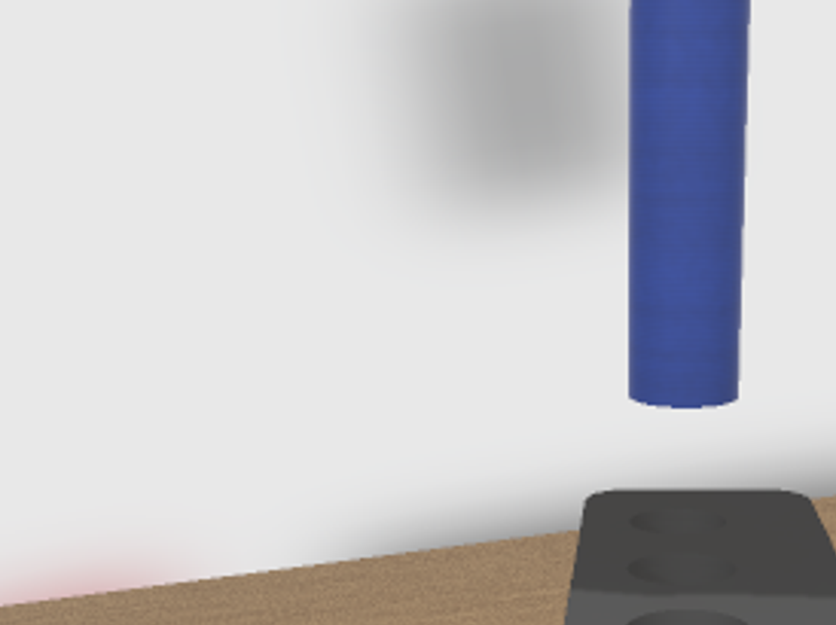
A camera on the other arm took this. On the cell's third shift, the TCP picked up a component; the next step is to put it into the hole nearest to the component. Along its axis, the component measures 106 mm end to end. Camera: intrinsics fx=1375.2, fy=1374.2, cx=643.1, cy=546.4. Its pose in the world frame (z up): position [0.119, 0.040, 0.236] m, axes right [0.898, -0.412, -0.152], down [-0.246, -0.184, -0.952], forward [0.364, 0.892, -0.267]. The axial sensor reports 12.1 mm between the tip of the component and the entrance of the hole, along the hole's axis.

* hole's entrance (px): (682, 568)
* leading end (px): (683, 395)
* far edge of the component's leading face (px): (683, 383)
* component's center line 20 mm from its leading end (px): (688, 77)
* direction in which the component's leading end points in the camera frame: [-0.01, 0.94, 0.33]
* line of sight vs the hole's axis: 73°
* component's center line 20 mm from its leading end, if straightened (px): (685, 77)
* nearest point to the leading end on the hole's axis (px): (683, 395)
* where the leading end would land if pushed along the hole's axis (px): (682, 568)
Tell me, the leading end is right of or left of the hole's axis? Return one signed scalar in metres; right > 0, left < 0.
0.000
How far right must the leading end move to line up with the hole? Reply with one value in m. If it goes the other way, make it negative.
0.000
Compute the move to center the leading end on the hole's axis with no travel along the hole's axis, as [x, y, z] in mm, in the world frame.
[0.0, 0.1, 0.0]
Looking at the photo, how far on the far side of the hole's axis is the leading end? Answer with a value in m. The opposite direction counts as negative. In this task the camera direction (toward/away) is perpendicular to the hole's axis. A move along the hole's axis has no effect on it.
0.000
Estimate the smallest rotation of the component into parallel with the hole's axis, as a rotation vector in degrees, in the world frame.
[-3, 1, 0]
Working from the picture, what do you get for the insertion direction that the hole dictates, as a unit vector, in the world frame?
[-0.14, 0.07, -0.99]
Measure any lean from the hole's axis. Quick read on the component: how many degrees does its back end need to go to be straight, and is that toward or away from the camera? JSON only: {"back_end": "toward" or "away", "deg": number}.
{"back_end": "away", "deg": 3}
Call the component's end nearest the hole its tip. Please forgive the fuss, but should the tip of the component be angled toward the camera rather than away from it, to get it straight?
Yes
